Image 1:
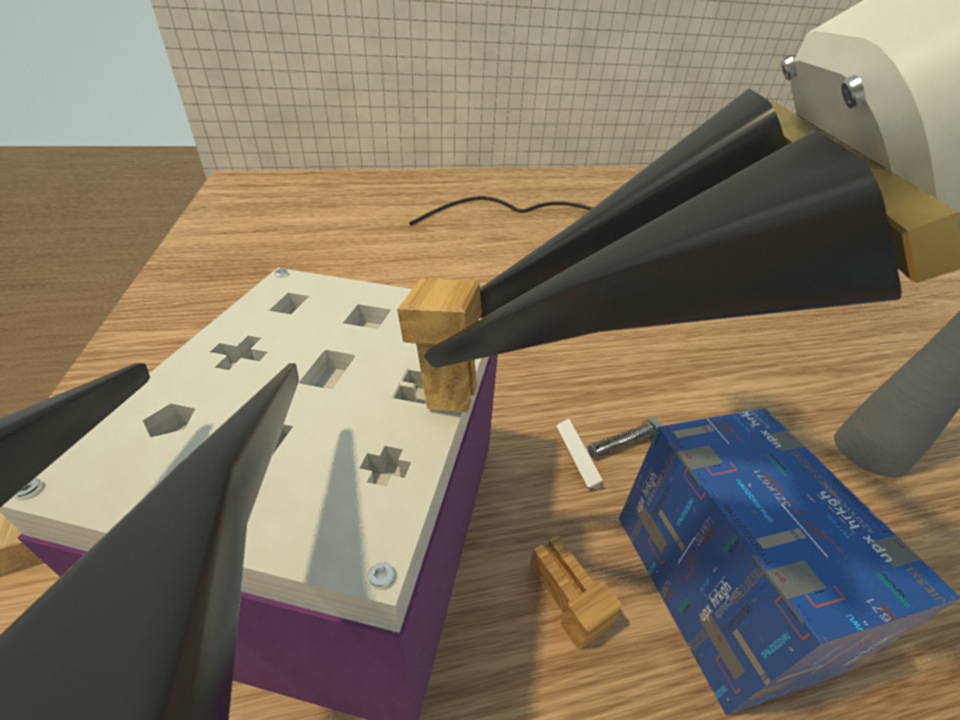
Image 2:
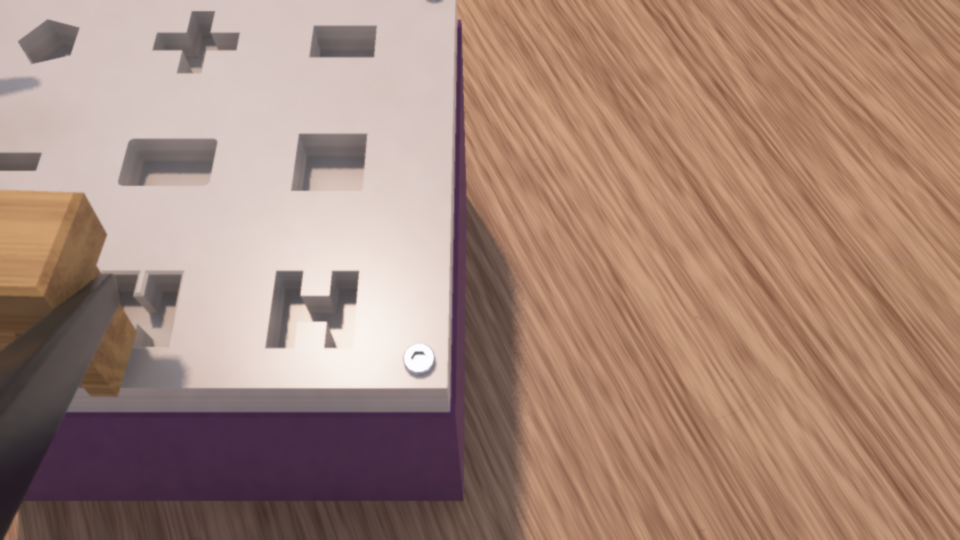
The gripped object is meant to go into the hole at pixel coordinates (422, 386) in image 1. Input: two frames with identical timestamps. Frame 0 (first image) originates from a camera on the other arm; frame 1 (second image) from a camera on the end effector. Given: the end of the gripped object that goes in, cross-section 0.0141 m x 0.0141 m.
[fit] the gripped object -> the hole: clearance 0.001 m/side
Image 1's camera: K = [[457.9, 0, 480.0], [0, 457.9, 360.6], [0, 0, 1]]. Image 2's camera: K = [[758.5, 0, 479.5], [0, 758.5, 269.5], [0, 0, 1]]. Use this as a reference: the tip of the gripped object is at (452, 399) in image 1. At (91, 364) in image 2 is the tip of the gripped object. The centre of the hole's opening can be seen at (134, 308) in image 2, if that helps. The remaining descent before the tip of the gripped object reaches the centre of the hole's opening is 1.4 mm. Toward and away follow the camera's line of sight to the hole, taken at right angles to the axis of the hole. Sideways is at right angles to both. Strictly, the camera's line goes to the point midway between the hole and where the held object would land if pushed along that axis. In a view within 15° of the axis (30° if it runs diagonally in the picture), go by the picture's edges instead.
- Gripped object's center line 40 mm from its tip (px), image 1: (439, 293)
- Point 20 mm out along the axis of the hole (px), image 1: (421, 341)
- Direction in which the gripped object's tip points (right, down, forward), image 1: [0.06, 0.83, 0.56]
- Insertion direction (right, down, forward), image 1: [-0.05, 0.78, 0.63]
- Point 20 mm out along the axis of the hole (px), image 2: (88, 261)
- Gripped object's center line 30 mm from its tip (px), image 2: (24, 275)
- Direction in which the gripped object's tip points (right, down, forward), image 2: [-0.06, 0.58, 0.82]
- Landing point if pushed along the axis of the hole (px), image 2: (94, 366)
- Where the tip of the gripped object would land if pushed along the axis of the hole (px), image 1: (452, 401)
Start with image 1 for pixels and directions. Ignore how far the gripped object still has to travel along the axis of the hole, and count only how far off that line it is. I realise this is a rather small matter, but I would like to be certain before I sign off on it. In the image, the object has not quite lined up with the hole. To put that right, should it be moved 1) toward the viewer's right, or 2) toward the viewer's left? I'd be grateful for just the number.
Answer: 2
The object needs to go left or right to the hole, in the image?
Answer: Left
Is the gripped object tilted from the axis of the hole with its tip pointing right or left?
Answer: Right
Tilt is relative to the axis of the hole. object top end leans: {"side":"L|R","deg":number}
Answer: {"side":"L","deg":6}
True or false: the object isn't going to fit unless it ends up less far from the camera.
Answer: False
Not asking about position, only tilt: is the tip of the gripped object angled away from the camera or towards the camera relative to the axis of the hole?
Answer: Towards
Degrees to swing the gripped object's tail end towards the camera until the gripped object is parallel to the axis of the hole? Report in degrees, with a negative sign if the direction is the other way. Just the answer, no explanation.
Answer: +5
